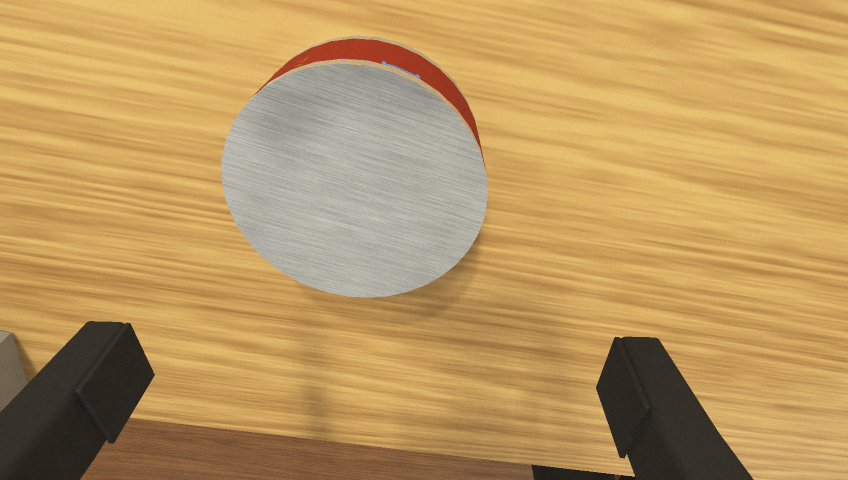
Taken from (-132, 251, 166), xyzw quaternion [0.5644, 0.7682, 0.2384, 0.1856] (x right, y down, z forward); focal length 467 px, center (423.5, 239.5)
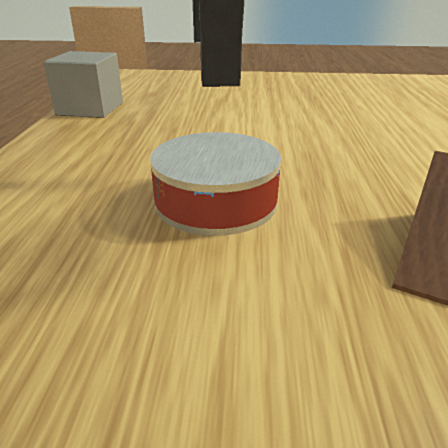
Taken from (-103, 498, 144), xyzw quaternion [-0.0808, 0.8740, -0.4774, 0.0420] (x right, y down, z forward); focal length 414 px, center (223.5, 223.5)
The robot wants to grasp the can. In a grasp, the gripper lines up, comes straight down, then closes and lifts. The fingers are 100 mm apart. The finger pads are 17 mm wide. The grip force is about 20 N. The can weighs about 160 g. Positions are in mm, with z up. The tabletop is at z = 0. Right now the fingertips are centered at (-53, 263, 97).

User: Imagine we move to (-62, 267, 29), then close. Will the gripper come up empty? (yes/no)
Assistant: yes

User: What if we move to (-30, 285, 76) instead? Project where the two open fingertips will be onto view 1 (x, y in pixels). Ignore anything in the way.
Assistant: (264, 359) and (608, 369)

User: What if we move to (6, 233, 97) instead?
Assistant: (37, 464) and (399, 474)
